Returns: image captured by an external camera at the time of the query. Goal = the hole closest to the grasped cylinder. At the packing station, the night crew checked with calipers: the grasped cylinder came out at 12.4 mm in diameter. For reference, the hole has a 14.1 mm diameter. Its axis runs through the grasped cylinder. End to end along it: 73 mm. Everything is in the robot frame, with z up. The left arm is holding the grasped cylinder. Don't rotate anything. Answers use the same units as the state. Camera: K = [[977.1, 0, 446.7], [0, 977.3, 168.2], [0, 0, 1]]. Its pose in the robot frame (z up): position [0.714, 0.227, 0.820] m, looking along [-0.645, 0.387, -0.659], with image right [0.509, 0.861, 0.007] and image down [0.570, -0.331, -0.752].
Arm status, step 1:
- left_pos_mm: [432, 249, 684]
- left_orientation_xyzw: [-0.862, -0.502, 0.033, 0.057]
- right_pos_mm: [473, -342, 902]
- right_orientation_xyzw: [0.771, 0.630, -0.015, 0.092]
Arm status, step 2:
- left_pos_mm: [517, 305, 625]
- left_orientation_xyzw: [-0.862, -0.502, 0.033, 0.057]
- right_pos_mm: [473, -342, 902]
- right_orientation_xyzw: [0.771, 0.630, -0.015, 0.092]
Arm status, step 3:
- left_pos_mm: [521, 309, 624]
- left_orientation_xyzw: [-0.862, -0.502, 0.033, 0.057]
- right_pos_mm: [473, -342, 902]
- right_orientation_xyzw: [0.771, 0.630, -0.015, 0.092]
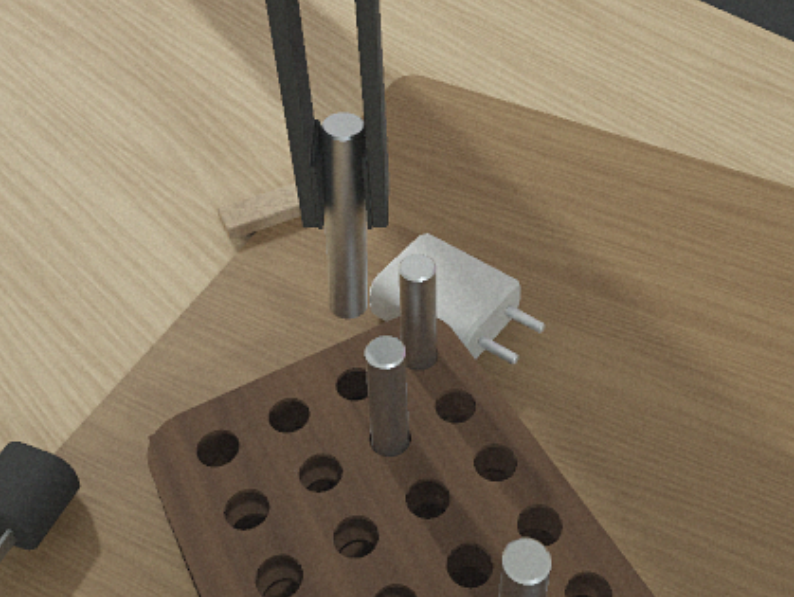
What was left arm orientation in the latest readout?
[-0.862, -0.502, 0.033, 0.057]
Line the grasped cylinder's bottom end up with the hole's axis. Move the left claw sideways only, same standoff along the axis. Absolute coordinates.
[521, 309, 624]
